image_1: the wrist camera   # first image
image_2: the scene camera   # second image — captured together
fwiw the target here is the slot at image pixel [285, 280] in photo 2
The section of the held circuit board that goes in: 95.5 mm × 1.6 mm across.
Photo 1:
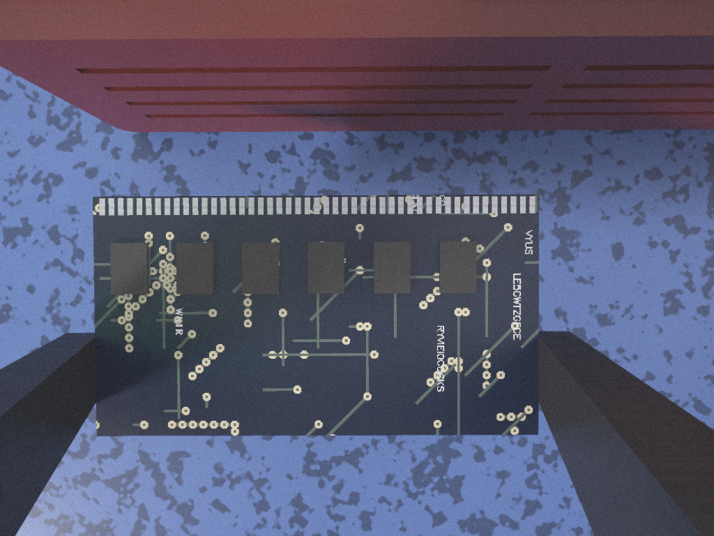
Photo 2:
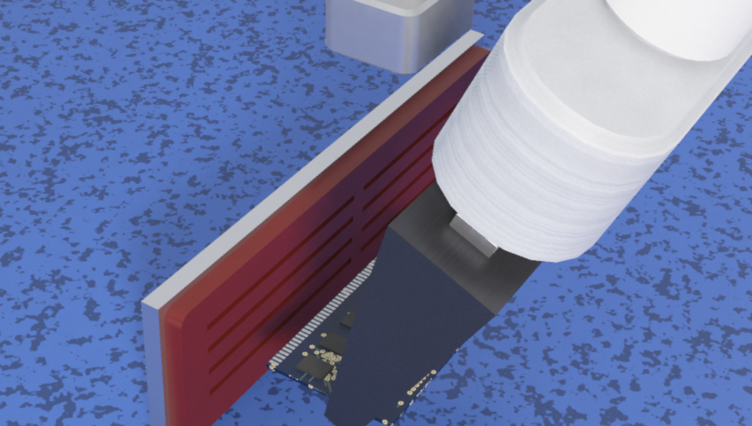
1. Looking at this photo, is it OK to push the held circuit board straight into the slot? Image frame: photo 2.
No. Shift the held circuit board 4.3 mm toward the bottom of the picture and 4.5 mm to the far side. Then slide it straight in.
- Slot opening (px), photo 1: (317, 87)
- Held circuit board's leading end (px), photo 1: (315, 195)
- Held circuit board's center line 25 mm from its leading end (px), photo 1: (316, 311)
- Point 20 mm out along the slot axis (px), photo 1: (318, 176)
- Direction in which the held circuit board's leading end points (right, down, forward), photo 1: [0.00, -1.00, -0.02]
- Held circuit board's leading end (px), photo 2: (340, 292)
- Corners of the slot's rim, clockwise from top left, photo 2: (210, 345), (351, 217), (351, 222), (210, 351)
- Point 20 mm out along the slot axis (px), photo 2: (328, 300)
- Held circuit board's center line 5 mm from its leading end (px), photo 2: (351, 297)
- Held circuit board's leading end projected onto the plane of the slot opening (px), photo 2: (285, 268)
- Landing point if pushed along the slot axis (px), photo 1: (315, 77)
